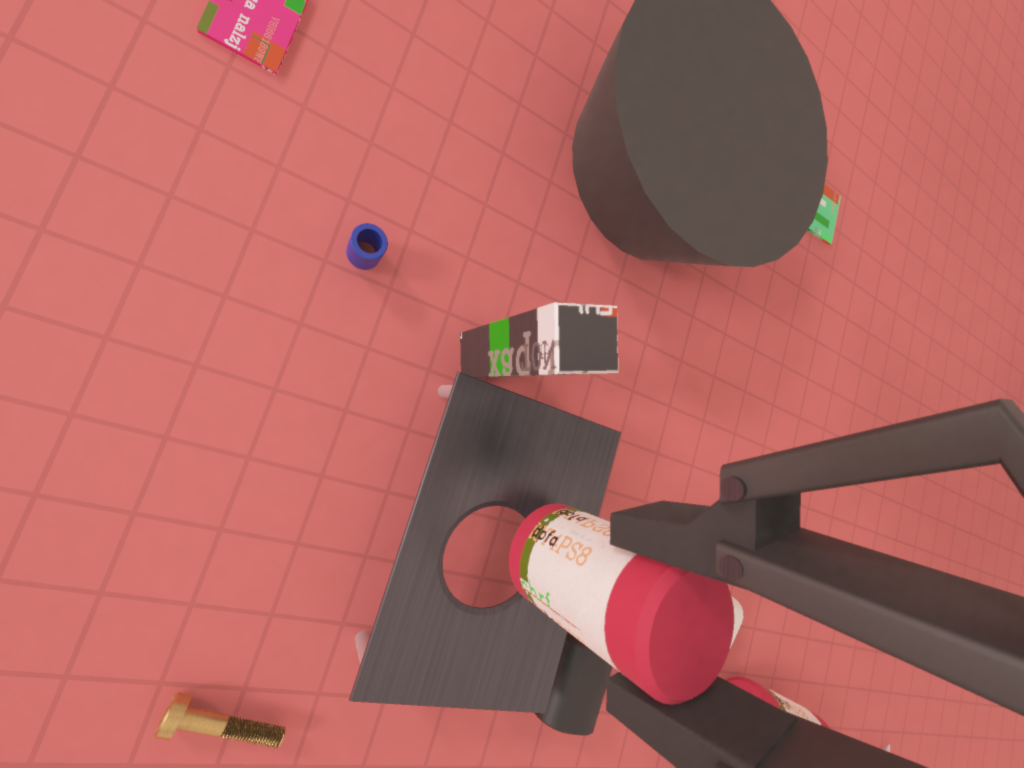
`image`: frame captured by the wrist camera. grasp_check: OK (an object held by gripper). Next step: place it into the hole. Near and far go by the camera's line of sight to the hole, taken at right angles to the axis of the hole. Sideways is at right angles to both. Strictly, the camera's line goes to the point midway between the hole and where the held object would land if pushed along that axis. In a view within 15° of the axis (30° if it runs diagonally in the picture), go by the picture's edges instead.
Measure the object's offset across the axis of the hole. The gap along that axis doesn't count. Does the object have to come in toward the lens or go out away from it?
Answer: in

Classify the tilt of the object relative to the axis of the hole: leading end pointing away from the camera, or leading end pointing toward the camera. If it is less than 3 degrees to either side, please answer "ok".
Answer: Toward

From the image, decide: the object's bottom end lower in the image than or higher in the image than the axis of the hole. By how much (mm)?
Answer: 12.9 mm higher

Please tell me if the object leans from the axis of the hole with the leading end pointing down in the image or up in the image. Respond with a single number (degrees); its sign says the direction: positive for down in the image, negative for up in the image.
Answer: 3

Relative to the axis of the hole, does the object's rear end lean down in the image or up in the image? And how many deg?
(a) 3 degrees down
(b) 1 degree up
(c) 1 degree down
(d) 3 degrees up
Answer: d

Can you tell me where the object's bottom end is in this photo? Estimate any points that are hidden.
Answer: (547, 550)

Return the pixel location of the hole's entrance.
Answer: (492, 557)

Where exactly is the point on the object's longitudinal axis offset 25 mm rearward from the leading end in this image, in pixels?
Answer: (596, 578)

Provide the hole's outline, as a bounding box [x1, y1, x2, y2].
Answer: [443, 506, 537, 609]

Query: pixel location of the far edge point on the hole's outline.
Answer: (527, 583)

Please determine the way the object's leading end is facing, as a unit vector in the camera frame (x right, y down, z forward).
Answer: [-0.48, 0.01, 0.88]

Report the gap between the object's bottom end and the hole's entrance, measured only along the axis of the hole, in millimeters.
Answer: 8.3

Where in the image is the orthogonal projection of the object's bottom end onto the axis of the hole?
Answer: (502, 566)

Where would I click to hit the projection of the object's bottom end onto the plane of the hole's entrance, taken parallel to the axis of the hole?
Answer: (536, 543)

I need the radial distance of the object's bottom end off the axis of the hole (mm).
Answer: 17.0
